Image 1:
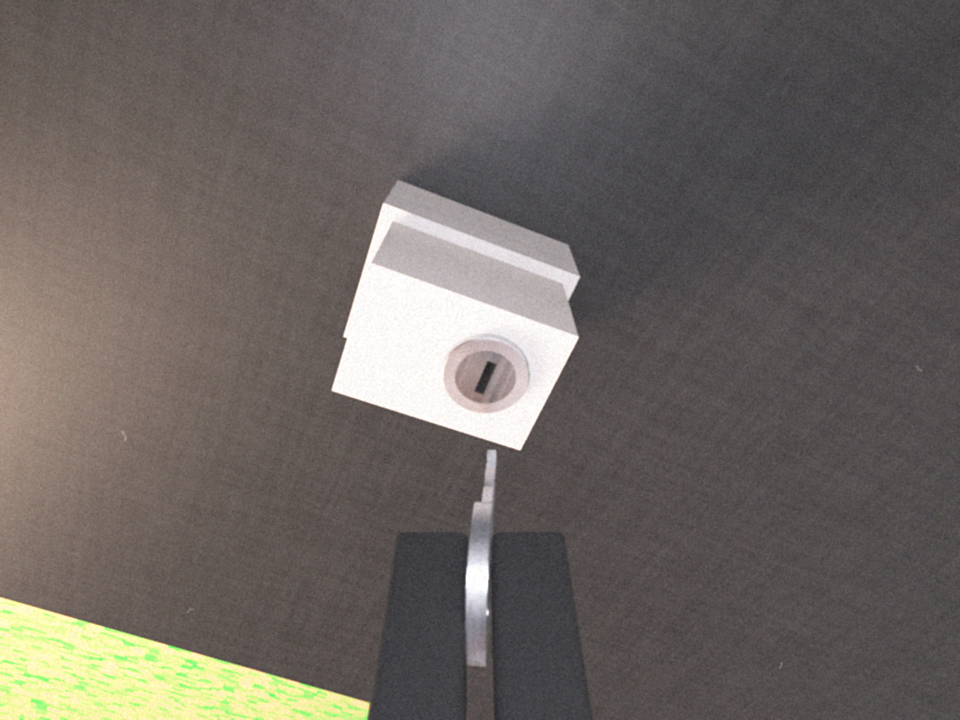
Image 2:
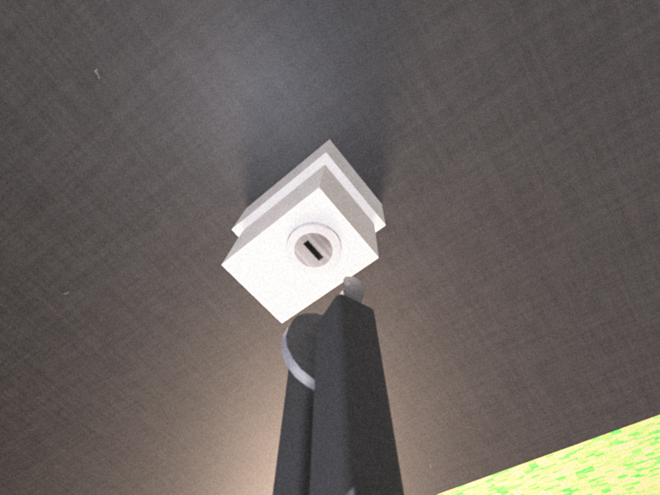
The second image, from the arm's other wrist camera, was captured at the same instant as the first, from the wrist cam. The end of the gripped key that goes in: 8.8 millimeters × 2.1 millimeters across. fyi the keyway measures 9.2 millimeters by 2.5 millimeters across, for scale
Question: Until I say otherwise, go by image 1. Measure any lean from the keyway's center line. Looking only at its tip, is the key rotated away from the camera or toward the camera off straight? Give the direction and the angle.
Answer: Away from the camera, 10.4°
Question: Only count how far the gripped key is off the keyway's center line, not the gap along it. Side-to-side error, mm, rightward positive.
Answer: 2 mm
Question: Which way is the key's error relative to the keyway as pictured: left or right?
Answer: Right
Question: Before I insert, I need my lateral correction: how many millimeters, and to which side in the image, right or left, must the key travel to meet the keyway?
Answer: 2 mm, left
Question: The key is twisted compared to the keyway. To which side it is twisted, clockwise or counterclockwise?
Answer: Counterclockwise
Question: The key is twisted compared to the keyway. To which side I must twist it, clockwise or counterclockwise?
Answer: Clockwise
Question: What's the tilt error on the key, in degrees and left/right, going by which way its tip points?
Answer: 2.8° right
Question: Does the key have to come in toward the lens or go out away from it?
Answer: in
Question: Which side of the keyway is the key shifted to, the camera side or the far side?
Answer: The far side, 17 mm.
